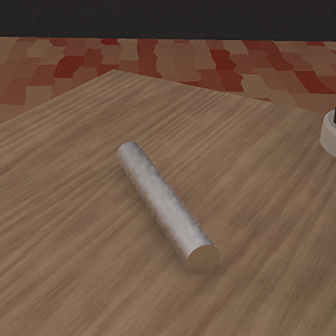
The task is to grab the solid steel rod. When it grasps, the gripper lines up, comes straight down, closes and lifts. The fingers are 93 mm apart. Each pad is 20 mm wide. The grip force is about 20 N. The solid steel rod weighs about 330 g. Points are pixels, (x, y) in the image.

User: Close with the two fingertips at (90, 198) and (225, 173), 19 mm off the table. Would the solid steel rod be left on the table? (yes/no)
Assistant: yes
